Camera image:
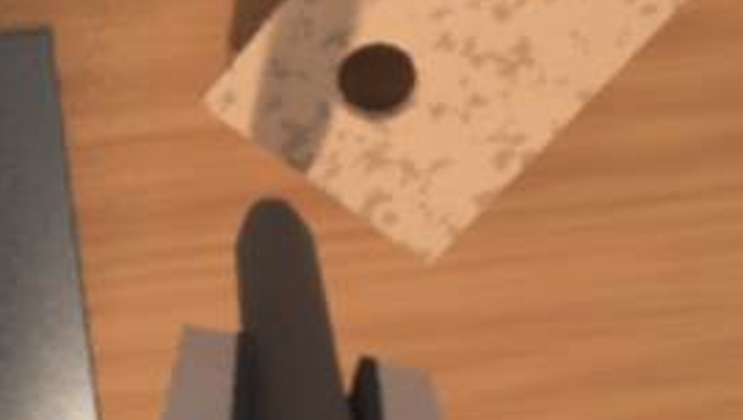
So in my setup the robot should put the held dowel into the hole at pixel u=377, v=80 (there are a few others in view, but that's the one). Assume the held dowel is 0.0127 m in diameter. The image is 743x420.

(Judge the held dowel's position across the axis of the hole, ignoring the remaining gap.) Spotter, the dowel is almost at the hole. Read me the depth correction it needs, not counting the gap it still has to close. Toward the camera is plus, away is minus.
+20.6 mm
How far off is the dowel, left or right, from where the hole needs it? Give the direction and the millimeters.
20.0 mm left
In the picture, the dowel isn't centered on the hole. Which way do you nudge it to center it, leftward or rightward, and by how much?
Rightward, 20.0 mm
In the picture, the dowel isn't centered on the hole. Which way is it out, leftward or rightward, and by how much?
Leftward, 20.0 mm
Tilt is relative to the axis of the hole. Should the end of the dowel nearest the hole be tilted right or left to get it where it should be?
right
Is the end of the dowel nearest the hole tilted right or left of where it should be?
left
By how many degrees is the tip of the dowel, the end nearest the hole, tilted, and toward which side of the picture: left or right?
3° to the left
